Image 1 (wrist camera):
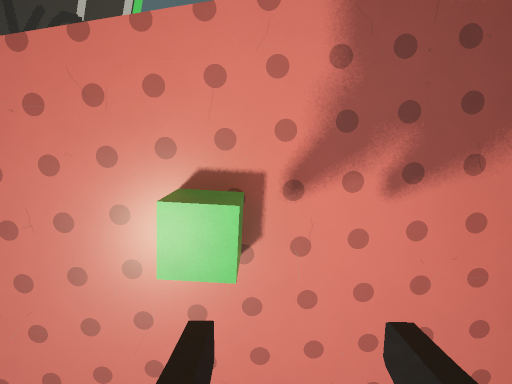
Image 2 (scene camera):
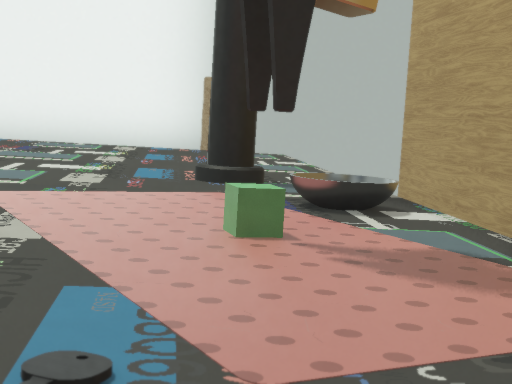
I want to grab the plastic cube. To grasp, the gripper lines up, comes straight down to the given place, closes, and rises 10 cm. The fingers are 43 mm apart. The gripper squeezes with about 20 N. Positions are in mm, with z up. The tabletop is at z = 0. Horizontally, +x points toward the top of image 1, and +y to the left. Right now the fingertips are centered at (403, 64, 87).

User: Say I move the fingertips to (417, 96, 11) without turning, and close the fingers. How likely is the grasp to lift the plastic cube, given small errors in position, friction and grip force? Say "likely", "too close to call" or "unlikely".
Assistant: too close to call
